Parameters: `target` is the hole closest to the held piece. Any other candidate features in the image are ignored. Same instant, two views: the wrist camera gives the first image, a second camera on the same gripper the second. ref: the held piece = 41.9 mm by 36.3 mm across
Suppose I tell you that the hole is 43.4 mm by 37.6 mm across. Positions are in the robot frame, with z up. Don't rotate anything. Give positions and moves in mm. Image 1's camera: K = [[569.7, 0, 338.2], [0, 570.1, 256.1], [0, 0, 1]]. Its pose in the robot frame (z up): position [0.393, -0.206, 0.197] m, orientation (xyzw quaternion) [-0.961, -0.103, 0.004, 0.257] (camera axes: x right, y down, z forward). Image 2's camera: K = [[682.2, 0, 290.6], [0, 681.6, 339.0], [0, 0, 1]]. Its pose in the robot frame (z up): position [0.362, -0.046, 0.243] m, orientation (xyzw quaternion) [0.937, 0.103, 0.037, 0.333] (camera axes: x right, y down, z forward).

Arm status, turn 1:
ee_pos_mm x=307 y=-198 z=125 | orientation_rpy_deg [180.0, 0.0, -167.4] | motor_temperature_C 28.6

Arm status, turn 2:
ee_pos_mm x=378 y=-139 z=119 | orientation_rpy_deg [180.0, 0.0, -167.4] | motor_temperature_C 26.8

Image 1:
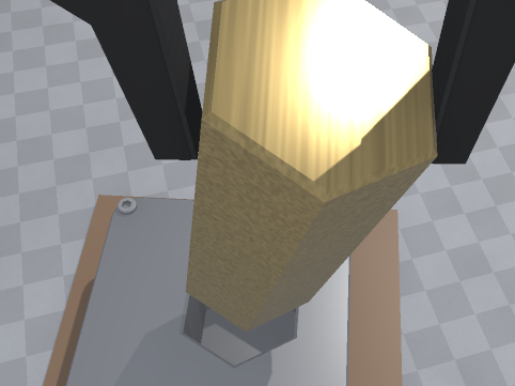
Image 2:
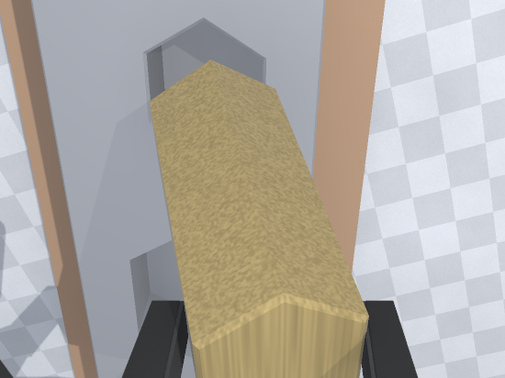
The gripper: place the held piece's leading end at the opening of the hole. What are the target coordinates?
x=373 y=-140 z=90
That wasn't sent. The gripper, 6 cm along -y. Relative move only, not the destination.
x=0 y=-60 z=0
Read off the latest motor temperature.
26.8 C
